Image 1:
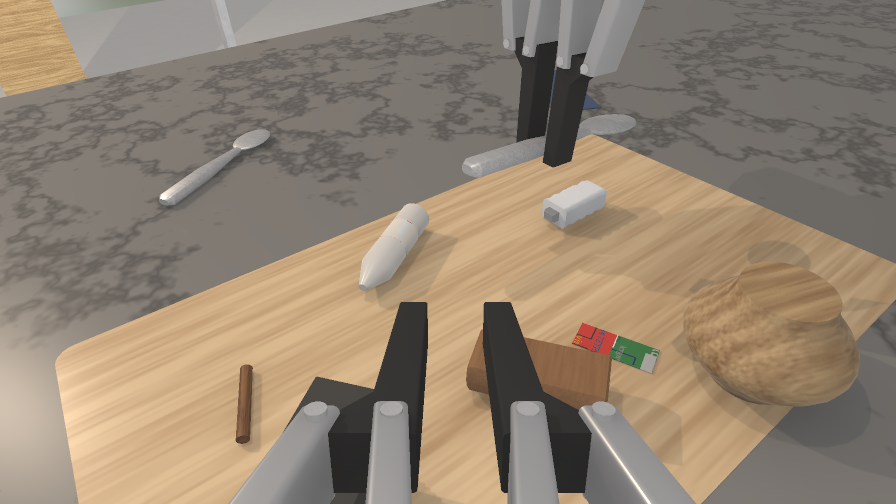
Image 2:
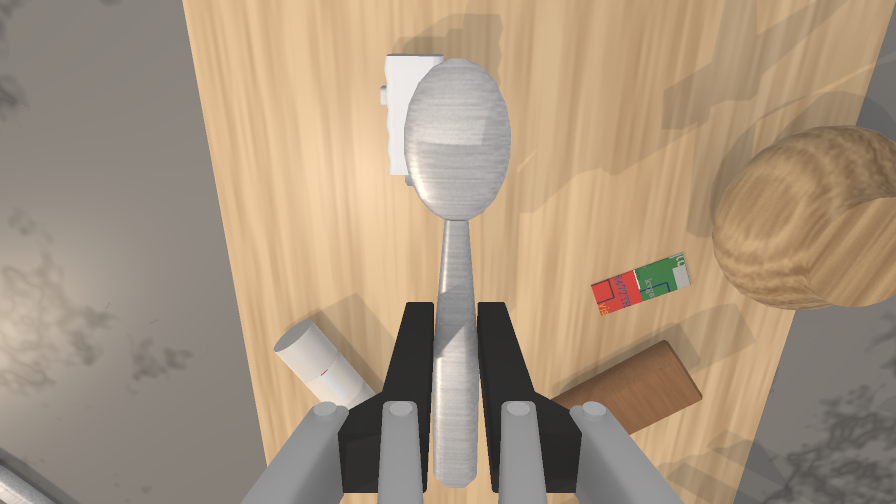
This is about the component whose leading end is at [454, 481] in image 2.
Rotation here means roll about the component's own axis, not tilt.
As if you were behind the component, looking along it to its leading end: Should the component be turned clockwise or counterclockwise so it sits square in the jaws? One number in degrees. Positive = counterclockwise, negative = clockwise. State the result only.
4.2
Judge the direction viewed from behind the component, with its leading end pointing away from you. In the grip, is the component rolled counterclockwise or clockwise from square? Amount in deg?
4.2 degrees clockwise
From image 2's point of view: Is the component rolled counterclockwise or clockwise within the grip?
Clockwise
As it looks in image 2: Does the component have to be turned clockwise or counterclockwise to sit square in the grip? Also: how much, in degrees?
4.2 degrees counterclockwise
